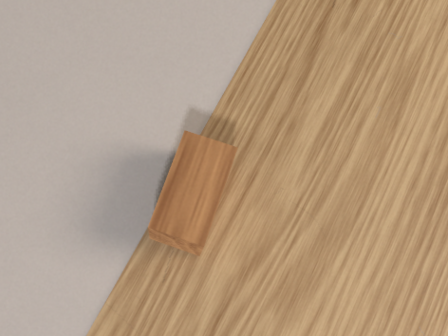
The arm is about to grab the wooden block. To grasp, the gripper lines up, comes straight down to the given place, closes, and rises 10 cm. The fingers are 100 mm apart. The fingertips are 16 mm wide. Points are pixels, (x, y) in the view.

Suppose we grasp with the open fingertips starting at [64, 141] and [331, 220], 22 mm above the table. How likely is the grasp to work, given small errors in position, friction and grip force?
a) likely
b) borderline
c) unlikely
c
